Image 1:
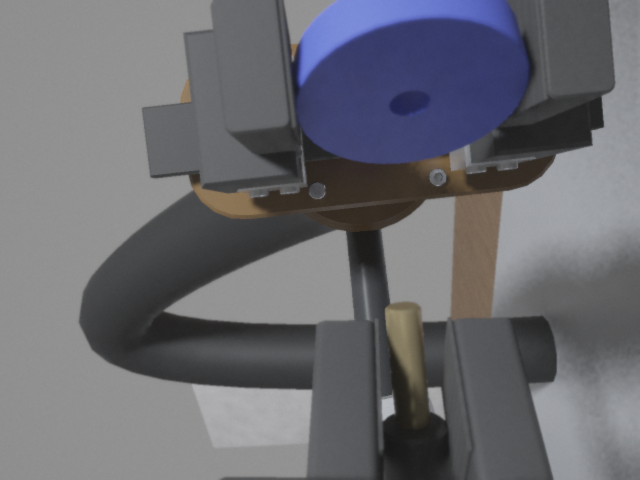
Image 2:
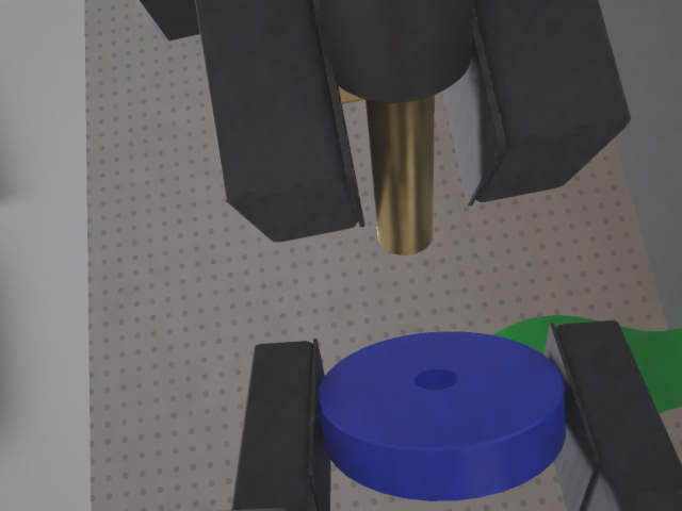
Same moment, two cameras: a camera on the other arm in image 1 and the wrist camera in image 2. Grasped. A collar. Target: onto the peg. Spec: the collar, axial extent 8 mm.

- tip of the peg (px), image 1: (402, 305)
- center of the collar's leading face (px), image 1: (409, 103)
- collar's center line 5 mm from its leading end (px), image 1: (406, 79)
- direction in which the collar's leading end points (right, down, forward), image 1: [0.06, 0.91, -0.41]
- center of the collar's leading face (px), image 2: (436, 379)
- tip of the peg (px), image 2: (405, 237)
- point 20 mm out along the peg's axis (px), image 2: (409, 334)
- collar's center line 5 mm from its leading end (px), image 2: (438, 407)
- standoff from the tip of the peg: 35 mm
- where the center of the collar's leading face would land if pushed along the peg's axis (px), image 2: (439, 227)
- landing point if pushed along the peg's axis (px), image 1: (426, 305)

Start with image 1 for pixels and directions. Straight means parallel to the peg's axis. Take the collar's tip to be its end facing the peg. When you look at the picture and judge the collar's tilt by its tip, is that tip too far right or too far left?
The tip is too far right.

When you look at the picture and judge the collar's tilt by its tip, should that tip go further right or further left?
The tip should go further left.

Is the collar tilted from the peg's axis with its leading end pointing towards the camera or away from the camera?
towards

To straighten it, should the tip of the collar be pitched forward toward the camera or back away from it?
The tip should be pitched back away from the camera.

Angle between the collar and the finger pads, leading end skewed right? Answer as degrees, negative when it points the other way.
-2

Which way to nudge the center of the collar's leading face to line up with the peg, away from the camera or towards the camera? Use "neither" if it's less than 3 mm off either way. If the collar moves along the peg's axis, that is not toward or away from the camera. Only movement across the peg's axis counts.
neither

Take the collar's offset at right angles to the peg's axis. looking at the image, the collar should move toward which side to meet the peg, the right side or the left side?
the left side

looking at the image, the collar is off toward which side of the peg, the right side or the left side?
the right side

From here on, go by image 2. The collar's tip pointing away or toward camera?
away

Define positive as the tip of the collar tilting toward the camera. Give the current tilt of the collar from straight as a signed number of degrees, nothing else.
-32

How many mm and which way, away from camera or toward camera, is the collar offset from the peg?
2 mm away from the camera.

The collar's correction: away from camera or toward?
Toward the camera.
